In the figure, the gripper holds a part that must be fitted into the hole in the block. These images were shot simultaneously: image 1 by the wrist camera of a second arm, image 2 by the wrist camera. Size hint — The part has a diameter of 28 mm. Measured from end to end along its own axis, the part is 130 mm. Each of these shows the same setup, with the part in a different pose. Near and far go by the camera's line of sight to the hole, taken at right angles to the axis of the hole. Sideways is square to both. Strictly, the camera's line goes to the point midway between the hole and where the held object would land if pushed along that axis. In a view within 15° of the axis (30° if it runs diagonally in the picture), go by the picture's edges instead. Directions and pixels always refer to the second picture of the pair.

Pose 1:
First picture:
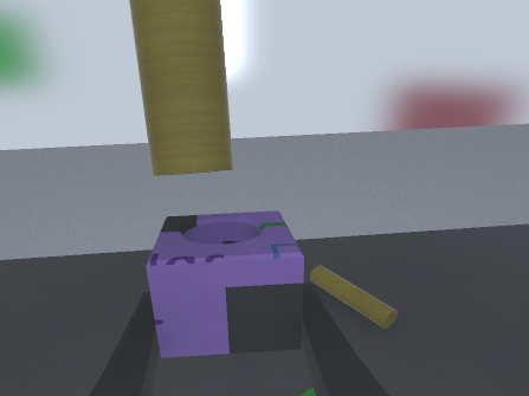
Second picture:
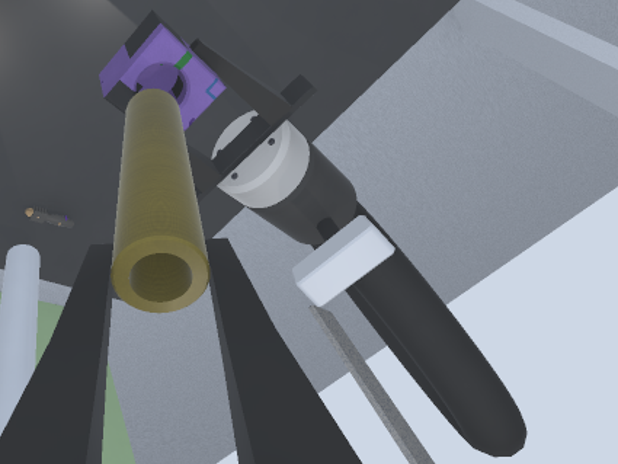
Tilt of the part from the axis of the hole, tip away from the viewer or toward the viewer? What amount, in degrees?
9 degrees away
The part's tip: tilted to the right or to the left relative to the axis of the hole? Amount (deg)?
6 degrees right
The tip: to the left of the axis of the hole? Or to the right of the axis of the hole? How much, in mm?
9.3 mm left
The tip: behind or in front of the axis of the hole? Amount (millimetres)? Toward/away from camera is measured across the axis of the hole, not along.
1.0 mm behind
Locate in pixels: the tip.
(153,115)

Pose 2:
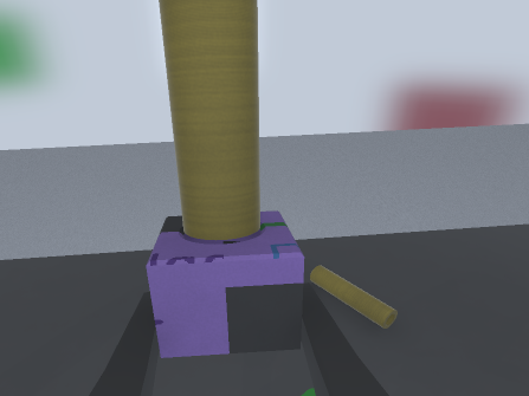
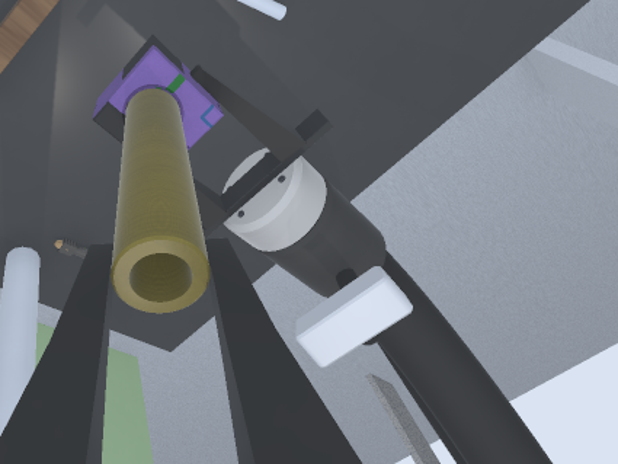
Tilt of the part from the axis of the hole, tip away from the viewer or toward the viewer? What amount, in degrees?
0 degrees
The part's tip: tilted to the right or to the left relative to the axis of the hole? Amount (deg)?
0 degrees
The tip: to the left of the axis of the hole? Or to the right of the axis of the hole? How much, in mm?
0.0 mm
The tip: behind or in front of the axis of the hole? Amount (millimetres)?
0.0 mm
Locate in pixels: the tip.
(153,115)

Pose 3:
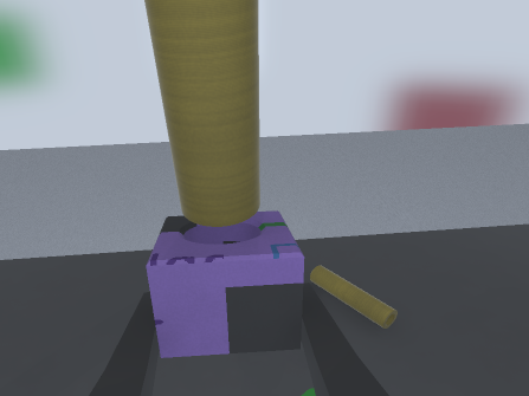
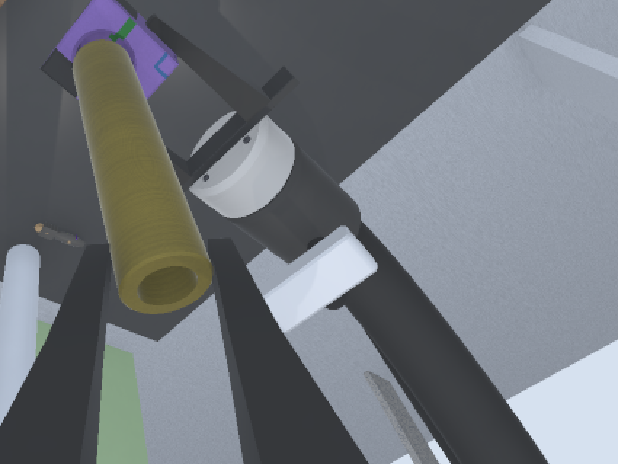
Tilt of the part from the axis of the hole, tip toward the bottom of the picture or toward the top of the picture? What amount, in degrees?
13 degrees up
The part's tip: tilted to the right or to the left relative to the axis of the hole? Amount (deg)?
11 degrees left
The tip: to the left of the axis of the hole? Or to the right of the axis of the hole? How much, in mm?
0.0 mm
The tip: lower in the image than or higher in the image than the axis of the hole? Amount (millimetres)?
0.0 mm
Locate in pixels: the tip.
(102,68)

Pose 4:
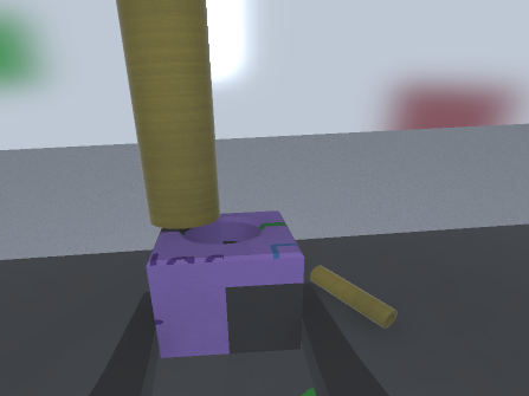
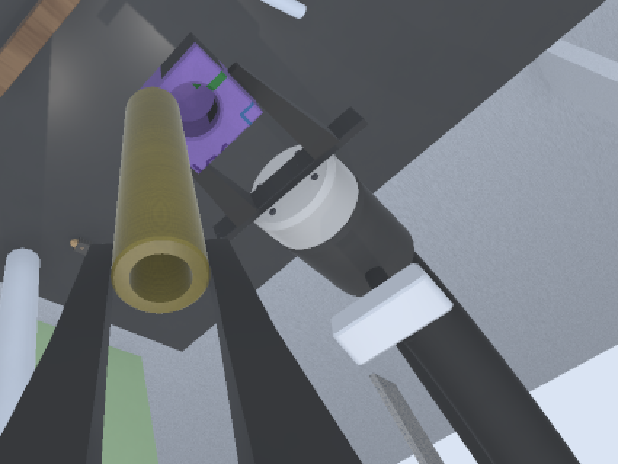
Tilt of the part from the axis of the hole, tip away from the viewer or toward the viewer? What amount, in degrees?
0 degrees
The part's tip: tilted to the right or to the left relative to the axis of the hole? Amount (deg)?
0 degrees
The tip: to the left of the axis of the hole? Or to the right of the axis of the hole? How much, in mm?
20.6 mm left
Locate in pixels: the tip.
(152,114)

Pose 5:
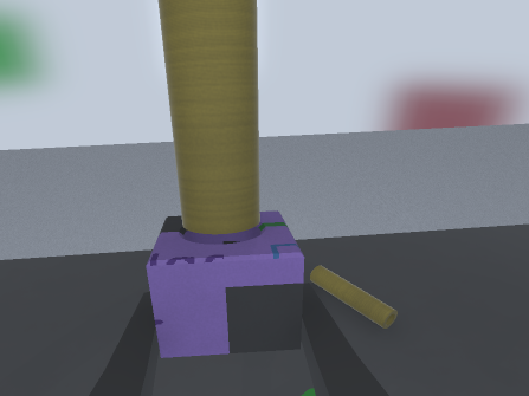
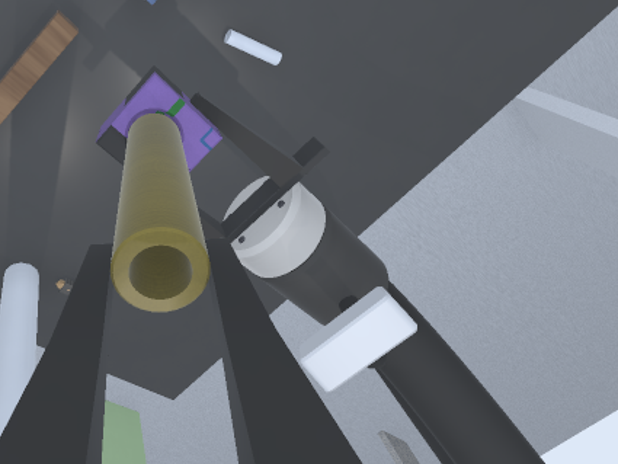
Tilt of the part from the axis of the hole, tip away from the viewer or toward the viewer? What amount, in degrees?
0 degrees
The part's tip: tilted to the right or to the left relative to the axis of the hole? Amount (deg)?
0 degrees
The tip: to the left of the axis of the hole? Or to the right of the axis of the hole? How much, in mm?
0.1 mm left
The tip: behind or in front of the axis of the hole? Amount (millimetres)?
0.1 mm behind
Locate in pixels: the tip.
(154,139)
